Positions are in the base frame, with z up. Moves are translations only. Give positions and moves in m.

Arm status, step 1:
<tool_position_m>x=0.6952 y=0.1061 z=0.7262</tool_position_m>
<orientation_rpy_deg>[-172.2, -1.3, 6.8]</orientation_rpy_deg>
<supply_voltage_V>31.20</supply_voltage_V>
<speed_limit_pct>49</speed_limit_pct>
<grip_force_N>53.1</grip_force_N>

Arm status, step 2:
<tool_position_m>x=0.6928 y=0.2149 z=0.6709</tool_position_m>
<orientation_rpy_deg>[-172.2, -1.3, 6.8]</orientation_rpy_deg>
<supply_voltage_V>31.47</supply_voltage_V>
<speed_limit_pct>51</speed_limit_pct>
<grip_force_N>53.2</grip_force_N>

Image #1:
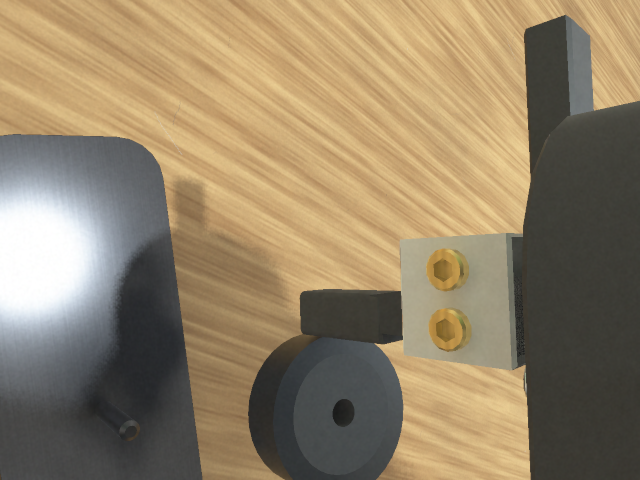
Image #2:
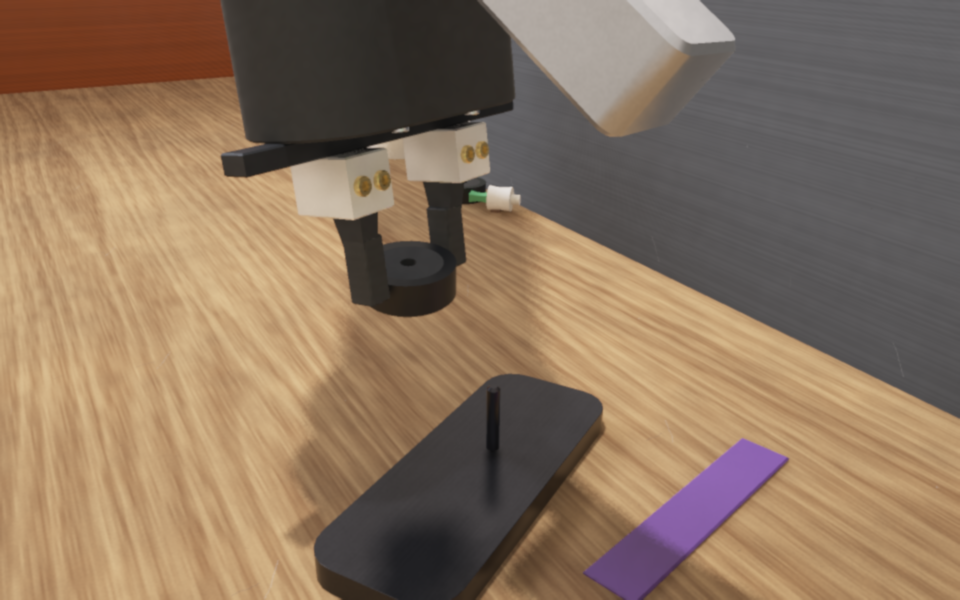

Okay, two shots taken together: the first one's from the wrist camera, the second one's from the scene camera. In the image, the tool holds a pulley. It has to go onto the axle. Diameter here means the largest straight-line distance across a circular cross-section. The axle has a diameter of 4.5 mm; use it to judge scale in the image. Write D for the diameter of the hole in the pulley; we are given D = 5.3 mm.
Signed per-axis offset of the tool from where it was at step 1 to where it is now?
x=-0.0024 y=0.1088 z=-0.0553
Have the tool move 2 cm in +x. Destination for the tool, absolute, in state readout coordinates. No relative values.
x=0.7128 y=0.2149 z=0.6709
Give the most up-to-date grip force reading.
53.2 N
